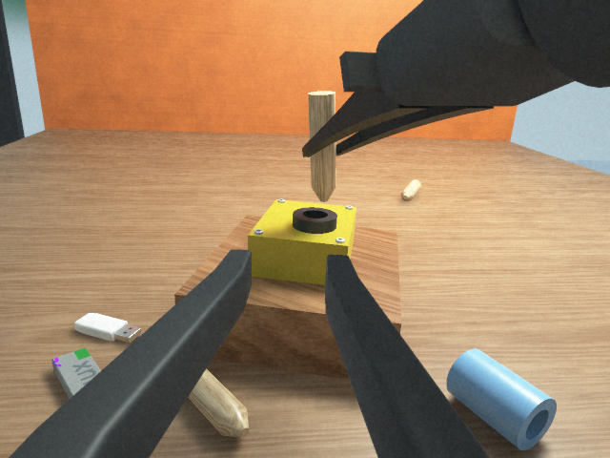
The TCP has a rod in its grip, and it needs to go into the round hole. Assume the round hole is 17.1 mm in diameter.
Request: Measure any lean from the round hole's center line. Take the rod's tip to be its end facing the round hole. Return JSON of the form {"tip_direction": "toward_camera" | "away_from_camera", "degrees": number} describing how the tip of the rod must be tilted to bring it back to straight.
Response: {"tip_direction": "toward_camera", "degrees": 4}
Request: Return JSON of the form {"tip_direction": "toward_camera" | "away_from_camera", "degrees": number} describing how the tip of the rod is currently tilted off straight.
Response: {"tip_direction": "away_from_camera", "degrees": 4}
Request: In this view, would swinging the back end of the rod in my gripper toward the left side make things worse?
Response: Yes
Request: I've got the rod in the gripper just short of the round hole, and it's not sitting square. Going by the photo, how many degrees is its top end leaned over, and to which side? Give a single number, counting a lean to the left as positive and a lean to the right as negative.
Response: 5°
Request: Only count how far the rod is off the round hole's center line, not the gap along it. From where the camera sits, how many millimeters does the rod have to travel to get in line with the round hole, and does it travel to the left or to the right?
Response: 5.5 mm, to the left
